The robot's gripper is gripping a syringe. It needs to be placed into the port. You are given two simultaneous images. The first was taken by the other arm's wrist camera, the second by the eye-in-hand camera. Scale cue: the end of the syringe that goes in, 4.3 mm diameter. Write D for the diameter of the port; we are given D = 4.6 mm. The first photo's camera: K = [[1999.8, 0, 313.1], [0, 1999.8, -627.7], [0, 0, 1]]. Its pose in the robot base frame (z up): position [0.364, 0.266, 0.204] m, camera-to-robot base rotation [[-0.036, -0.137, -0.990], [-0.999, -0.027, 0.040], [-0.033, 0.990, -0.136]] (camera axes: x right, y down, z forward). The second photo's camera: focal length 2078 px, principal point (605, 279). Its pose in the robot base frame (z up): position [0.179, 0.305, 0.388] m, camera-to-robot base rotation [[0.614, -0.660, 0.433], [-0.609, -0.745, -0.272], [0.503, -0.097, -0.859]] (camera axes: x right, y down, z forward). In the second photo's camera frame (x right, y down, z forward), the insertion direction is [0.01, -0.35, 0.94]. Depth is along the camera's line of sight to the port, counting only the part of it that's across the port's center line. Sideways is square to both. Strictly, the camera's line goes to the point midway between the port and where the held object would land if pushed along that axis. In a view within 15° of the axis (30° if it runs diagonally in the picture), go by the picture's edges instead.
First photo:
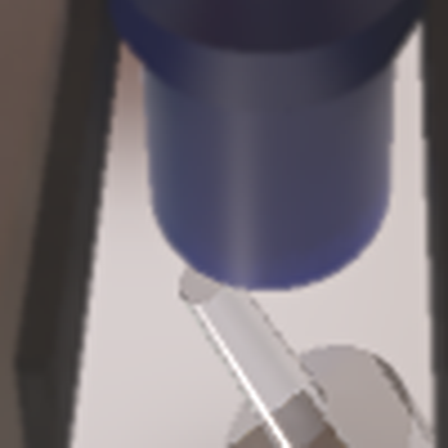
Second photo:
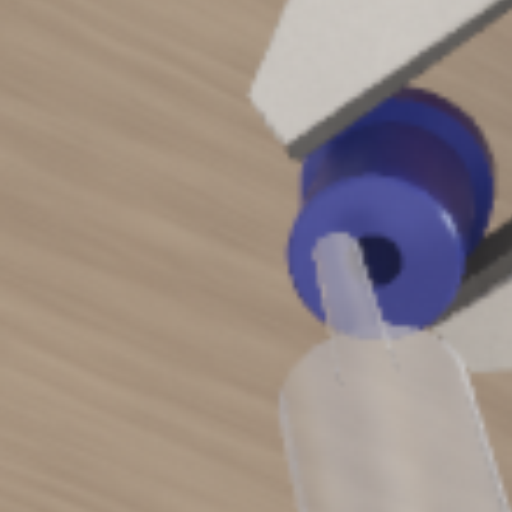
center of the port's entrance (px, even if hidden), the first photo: (270, 185)
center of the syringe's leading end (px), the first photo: (203, 278)
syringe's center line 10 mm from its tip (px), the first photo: (268, 374)
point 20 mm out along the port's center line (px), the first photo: (273, 383)
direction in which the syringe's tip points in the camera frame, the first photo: [-0.39, -0.80, -0.45]
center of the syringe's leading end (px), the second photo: (336, 251)
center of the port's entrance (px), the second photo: (374, 260)
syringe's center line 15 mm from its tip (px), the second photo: (368, 375)
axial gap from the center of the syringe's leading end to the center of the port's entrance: 8.1 mm
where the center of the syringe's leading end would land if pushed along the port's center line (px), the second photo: (349, 216)
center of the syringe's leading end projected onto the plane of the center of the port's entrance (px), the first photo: (200, 194)
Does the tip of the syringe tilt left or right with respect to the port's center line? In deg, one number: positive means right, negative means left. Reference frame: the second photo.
-20
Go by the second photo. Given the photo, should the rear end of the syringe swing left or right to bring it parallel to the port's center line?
left
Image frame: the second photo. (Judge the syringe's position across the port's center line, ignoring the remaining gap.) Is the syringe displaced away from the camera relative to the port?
No
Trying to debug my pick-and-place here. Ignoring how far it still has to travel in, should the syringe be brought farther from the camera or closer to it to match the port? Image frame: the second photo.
Farther
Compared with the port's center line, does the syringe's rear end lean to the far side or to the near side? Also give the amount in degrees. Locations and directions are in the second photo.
11° to the far side
